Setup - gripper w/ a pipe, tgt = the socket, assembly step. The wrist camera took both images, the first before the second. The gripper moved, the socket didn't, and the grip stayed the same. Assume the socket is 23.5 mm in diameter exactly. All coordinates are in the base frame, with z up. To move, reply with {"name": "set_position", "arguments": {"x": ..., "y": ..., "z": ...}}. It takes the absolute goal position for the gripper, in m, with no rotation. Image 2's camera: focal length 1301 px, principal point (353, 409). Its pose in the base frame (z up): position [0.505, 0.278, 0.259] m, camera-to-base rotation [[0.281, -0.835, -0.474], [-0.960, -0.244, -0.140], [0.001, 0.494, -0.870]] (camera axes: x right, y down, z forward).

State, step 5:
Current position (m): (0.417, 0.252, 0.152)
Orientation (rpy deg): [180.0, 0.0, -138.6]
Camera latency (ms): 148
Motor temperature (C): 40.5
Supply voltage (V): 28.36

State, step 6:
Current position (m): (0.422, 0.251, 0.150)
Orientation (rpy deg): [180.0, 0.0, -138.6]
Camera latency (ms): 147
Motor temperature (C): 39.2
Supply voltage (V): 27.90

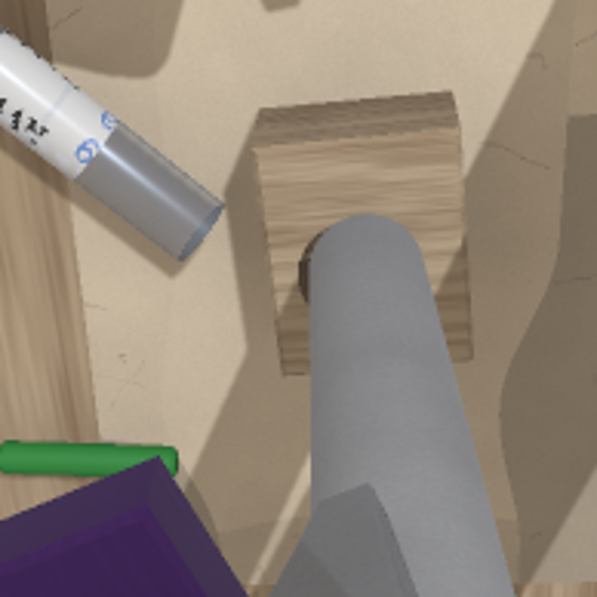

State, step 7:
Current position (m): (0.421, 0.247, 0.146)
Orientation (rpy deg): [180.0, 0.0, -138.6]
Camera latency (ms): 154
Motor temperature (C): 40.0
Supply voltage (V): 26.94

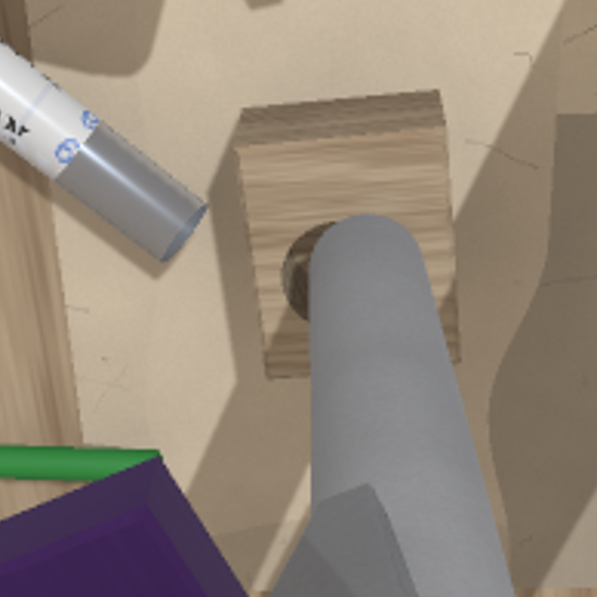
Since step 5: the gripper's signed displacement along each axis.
(0.004, -0.005, -0.006)

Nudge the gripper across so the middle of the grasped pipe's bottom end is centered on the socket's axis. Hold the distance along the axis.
{"name": "set_position", "arguments": {"x": 0.417, "y": 0.251, "z": 0.146}}
